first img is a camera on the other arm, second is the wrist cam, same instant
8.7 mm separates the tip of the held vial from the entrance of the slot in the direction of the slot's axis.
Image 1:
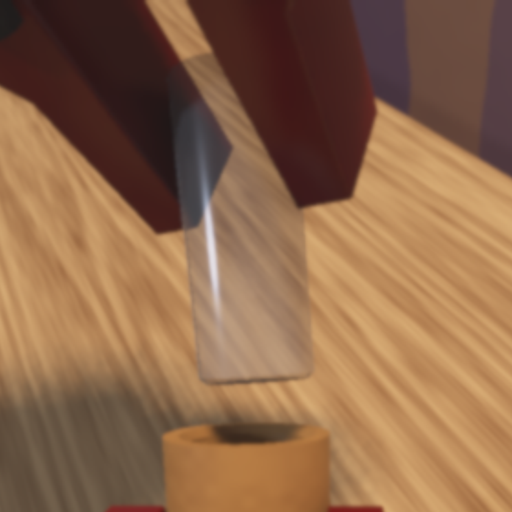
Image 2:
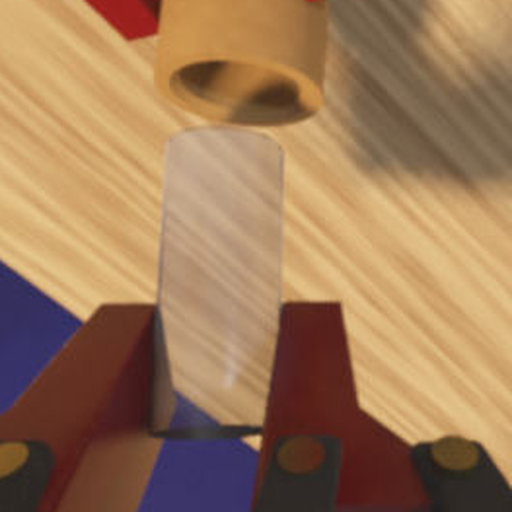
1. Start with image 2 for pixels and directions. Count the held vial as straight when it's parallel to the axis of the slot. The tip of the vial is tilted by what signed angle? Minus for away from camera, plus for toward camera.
-2°
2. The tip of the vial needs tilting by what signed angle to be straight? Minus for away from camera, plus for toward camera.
+2°
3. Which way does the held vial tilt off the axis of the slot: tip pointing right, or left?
left
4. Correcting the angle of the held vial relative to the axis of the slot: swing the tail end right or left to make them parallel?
left
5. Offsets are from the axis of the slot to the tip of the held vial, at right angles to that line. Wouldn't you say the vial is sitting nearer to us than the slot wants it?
No
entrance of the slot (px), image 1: (248, 433)
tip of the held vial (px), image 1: (258, 380)
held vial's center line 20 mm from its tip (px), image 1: (247, 254)
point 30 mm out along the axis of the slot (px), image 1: (242, 244)
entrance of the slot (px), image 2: (240, 94)
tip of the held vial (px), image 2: (226, 146)
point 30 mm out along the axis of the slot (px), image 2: (224, 276)
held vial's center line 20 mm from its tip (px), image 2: (221, 267)
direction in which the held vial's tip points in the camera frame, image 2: [-0.01, -0.98, 0.21]
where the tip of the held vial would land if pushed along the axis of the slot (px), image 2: (230, 96)
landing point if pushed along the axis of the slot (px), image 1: (259, 433)
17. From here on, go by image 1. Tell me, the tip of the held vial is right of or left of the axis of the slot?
right
